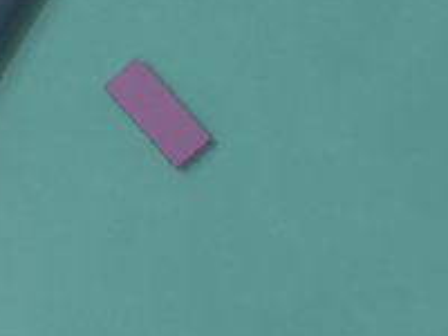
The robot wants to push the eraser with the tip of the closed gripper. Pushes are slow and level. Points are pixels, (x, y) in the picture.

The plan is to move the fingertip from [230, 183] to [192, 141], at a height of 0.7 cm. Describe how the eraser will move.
It slides along with almost no turn.
